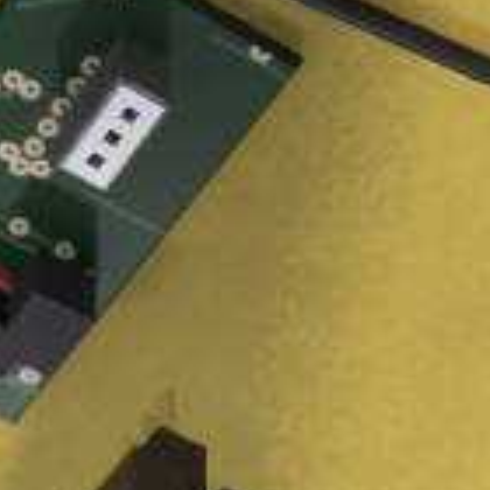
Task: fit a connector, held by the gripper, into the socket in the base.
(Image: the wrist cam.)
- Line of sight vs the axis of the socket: 33.8°
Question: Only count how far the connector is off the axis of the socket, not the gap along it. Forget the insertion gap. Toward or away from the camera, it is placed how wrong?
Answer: Too much toward the camera
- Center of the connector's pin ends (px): (147, 416)
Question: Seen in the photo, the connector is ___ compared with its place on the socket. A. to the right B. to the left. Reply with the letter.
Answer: A
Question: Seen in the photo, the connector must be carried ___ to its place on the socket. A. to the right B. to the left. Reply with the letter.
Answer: B
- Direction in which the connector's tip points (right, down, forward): [0.00, -0.71, 0.70]
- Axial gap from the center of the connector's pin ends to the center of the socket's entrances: 36.4 mm
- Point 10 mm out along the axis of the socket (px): (110, 212)
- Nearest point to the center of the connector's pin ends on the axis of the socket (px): (105, 442)
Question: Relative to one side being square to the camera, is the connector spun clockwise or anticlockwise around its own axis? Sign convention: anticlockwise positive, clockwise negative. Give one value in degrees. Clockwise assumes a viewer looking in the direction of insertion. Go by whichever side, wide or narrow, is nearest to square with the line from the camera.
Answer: -32.6
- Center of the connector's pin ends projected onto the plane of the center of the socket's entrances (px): (148, 113)
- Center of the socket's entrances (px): (112, 138)
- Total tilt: 0.0°
